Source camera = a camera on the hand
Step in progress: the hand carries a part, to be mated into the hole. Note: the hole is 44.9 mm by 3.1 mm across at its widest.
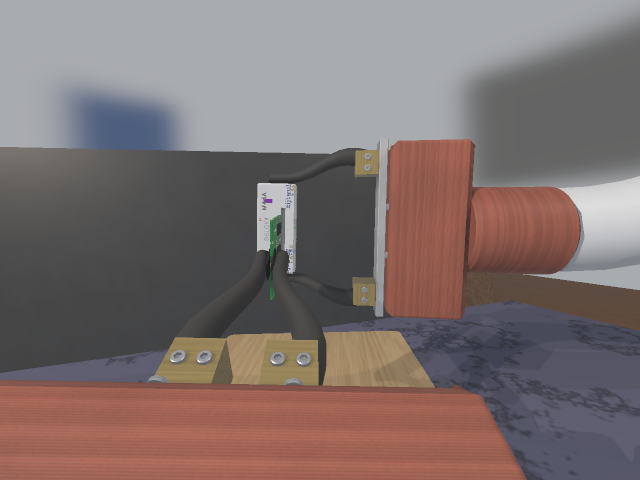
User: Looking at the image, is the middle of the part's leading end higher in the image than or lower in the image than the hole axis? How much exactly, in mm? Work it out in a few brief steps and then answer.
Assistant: Leading end at [279, 246], hole at [282, 237]
Gap along the axis ≈ 23.4 mm
Pushed straight in, it lands at [283, 242]
Its miss has a component of 5.0 px down in the image
Scale that way ≈ 1.3 px/mm
Offset = 5.0 / 1.3 = 3.8 mm
Answer: lower, 3.8 mm
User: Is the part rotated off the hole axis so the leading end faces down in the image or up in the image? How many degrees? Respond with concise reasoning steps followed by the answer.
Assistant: Leading end at [279, 246]
10 mm back along its center line: [278, 249]
If it were straight, that would be at [278, 248]
The difference has a component of 0.6 px down in the image
At about 1.53 px/mm, that's 0.6 / 1.53 = 0.4 mm
Its rear end leans asin(0.4 / 10) = 2° that way, so its leading end points up in the image
Answer: up, 2°
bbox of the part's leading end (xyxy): [278, 215, 281, 277]
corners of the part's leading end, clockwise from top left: [278, 215], [281, 215], [280, 277], [278, 277]
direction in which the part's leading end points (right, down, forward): [-0.01, -0.15, 0.99]
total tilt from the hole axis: 2°
